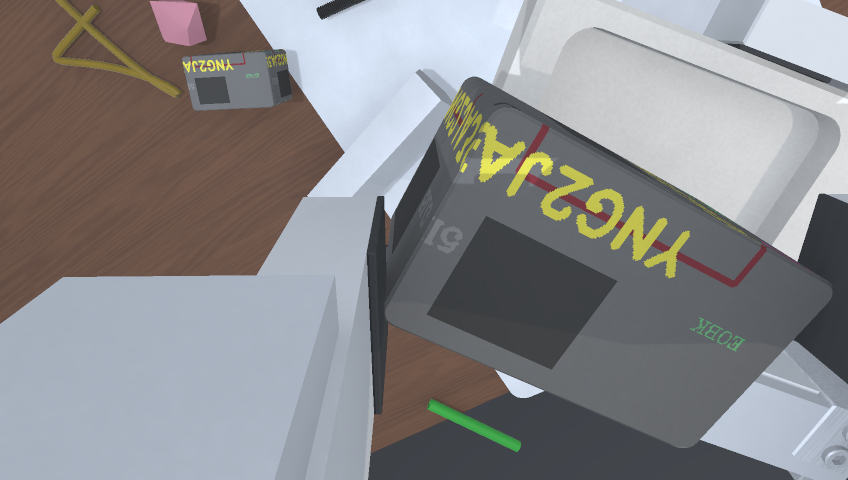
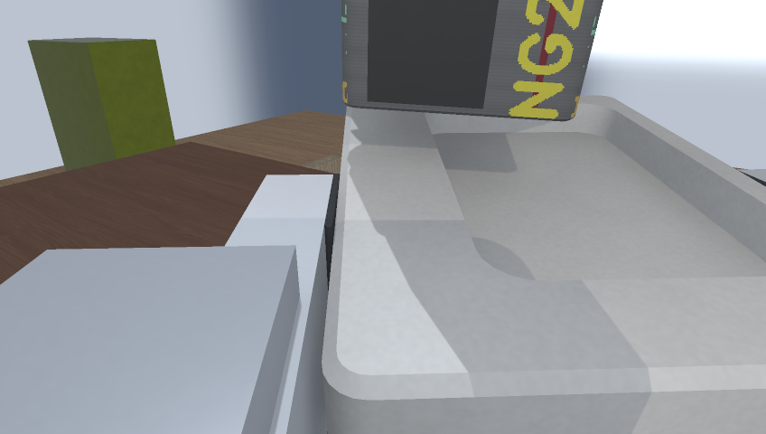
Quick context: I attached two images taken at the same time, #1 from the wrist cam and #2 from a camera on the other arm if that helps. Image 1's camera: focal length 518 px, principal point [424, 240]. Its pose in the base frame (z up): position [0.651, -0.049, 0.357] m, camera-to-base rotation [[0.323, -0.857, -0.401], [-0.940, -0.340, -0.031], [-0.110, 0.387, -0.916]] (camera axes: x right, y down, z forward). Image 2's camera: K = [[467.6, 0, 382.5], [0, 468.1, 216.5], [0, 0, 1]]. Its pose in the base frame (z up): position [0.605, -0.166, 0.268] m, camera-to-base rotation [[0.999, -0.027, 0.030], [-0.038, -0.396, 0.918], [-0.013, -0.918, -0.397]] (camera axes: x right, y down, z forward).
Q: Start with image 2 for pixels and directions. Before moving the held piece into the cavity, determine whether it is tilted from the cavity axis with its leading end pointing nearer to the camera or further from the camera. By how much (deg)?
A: Further, 0.6°
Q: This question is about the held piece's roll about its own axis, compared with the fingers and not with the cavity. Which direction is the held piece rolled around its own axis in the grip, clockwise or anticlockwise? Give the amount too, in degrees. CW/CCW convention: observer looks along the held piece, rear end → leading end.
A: Clockwise, 27.5°
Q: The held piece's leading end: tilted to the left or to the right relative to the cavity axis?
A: Left
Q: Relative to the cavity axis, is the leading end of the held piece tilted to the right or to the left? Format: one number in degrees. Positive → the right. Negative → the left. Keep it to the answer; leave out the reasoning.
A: -1.7
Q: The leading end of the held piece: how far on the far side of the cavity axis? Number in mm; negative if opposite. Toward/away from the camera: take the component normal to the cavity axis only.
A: 17.3
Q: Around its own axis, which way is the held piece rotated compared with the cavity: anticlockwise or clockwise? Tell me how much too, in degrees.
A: Clockwise, 8.8°
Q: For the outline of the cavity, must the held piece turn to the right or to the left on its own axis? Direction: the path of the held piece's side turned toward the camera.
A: Right
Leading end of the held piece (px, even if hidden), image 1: [547, 215]
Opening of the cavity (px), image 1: [667, 168]
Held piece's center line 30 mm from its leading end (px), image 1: [596, 286]
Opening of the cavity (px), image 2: [568, 159]
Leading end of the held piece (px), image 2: [453, 69]
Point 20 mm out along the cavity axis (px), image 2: [597, 23]
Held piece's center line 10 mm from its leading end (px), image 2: [459, 12]
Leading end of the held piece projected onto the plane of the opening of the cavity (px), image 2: [449, 116]
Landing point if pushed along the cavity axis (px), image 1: [538, 199]
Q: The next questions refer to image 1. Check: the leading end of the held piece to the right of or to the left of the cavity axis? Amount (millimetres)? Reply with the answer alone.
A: Left, 26.4 mm
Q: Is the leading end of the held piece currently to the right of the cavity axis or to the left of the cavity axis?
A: Left
